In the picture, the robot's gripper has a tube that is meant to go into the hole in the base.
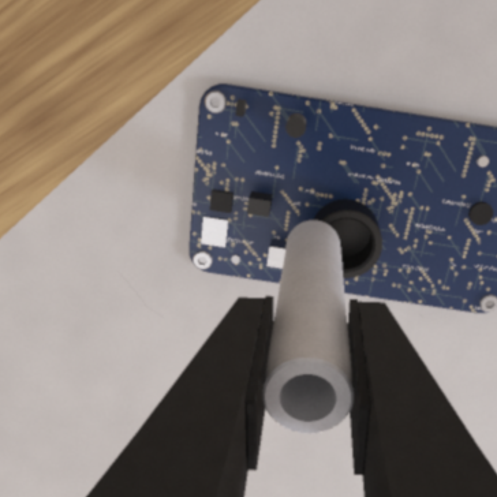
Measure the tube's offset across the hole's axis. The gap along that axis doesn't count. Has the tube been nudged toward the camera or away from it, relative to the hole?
Toward it
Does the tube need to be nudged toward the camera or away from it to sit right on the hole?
Away from it
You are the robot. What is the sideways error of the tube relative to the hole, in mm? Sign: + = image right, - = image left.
-10.6 mm
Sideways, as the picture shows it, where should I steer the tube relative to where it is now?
Further right
